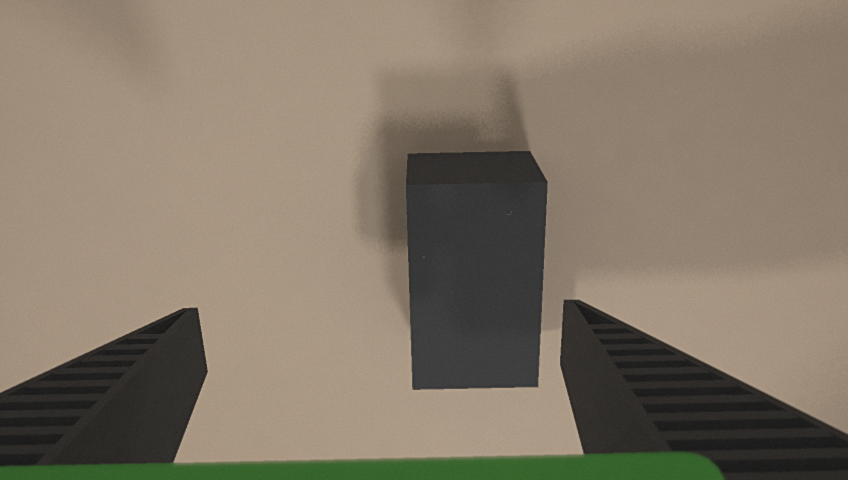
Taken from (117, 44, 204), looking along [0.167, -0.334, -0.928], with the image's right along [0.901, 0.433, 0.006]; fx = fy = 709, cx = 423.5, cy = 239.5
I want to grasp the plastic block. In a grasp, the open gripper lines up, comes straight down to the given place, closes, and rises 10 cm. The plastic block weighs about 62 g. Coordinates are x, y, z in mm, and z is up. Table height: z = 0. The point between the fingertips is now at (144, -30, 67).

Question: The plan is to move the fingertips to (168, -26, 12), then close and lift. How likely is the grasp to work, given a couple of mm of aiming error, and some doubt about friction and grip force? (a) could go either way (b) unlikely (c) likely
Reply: c

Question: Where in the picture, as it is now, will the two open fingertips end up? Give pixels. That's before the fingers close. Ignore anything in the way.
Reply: (339, 267) and (605, 261)

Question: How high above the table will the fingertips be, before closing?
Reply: 12 mm
